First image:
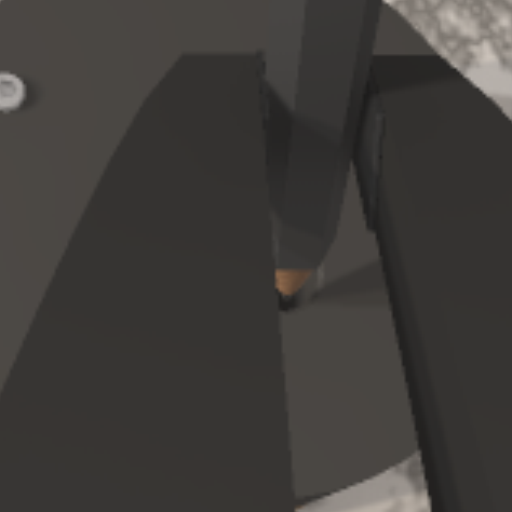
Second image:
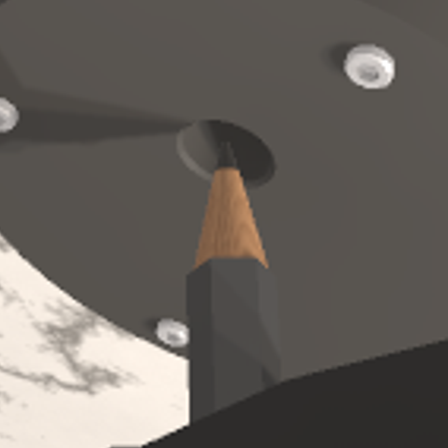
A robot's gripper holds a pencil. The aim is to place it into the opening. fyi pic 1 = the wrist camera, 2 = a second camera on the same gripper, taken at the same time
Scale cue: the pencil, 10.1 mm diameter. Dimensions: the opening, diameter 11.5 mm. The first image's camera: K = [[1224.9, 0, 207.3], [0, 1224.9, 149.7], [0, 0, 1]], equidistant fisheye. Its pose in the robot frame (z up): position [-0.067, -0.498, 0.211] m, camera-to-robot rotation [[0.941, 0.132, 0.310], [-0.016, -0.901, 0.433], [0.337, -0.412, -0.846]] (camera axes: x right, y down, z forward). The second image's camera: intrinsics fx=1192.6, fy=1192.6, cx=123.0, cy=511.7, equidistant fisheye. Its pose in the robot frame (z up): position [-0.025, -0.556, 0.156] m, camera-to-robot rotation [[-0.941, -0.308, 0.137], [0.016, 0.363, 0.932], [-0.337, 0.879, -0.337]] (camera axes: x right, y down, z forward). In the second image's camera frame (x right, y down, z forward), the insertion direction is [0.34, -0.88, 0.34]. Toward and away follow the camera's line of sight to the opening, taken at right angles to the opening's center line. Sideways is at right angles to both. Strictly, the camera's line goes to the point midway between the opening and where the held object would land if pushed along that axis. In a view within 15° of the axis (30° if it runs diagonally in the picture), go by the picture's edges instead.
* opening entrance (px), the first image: (281, 269)
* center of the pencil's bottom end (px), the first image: (286, 297)
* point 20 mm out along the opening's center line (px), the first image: (343, 215)
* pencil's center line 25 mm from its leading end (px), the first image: (298, 210)
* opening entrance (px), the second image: (225, 155)
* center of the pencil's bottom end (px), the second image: (225, 143)
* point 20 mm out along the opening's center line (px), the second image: (173, 283)
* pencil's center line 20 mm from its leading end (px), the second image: (231, 292)
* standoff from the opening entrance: 2 mm
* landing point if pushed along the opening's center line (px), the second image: (230, 131)
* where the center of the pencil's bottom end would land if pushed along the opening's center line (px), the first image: (280, 302)
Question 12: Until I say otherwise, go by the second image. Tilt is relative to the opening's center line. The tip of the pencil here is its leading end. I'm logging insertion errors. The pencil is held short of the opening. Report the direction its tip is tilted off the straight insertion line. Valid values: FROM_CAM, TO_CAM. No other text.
TO_CAM
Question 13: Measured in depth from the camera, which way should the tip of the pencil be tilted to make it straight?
Away from the camera
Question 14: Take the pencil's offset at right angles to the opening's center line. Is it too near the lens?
Yes
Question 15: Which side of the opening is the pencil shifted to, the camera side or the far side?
The camera side, 5 mm.
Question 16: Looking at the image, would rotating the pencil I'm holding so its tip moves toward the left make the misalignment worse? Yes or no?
Yes
